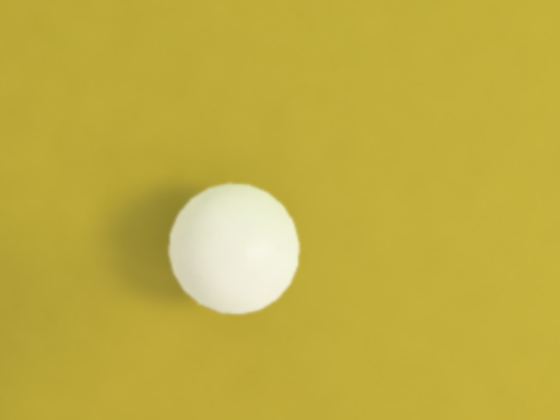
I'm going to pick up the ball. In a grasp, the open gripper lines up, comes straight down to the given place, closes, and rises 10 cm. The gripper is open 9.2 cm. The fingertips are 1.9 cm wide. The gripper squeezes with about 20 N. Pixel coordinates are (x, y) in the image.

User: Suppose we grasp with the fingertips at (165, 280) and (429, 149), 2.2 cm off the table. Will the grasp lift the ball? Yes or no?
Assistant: Yes
